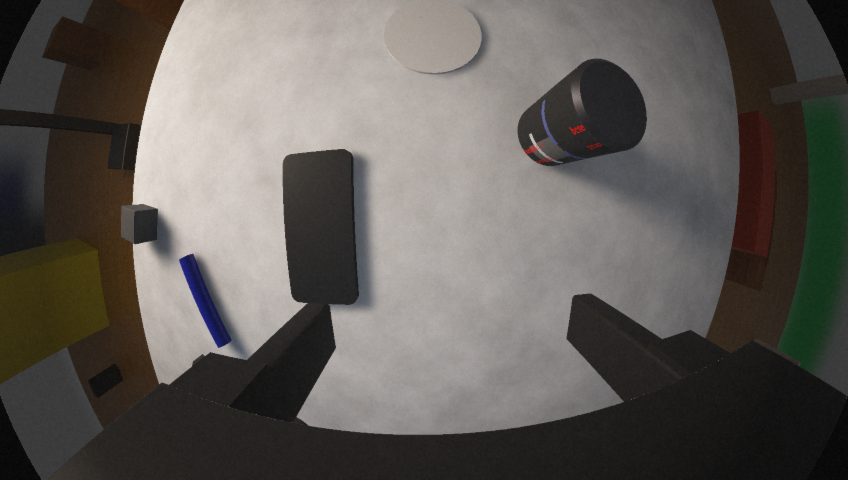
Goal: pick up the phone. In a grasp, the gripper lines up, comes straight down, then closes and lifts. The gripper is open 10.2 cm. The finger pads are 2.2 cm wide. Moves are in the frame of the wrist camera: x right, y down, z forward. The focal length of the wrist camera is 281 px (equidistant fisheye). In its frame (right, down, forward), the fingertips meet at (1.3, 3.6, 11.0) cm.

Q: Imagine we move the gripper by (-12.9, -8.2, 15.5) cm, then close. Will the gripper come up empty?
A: No

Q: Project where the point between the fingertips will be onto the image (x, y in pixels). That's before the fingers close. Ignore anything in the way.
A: (308, 193)

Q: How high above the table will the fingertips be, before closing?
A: 0.4 cm
